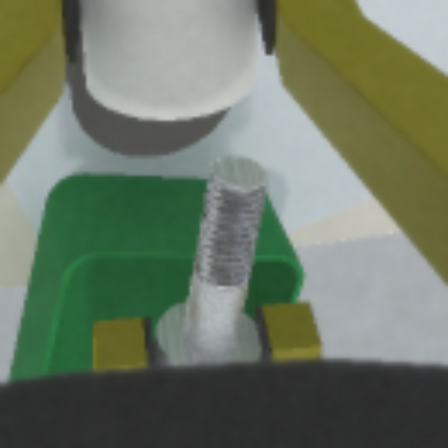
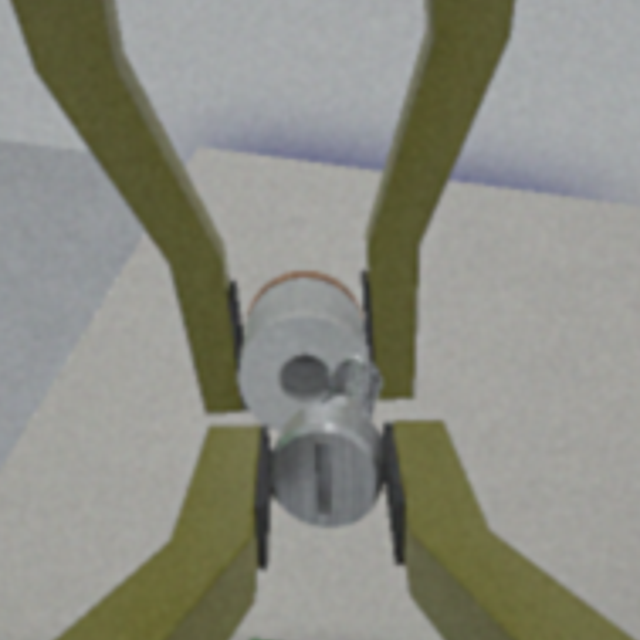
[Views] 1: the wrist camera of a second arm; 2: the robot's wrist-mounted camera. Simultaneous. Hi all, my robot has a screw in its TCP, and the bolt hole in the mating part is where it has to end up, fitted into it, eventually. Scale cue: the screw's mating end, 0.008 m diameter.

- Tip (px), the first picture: (239, 171)
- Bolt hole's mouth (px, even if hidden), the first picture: (171, 74)
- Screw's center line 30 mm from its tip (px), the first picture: (207, 350)
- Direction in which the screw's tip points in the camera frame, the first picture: [0.14, -0.92, -0.38]
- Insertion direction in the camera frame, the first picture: [-0.02, -0.91, -0.42]
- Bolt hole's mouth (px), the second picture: (305, 378)
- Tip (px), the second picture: (356, 379)
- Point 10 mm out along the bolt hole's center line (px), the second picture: (305, 403)
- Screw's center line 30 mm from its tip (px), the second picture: (328, 464)
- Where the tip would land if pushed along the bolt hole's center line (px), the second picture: (353, 350)
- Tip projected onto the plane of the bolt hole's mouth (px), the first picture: (239, 88)

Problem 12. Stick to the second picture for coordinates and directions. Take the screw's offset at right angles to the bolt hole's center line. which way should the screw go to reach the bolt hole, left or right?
left

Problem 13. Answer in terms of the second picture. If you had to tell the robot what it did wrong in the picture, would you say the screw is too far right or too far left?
I'd say it's too far right.

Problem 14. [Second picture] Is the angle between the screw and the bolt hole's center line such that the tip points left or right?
Right

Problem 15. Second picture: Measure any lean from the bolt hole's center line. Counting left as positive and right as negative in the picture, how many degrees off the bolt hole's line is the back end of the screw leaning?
9°

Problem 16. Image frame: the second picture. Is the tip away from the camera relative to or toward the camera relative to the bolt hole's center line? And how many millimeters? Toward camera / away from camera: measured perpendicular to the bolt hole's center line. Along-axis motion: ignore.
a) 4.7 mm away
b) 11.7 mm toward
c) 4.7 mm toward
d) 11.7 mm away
c

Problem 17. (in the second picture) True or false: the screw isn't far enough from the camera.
True
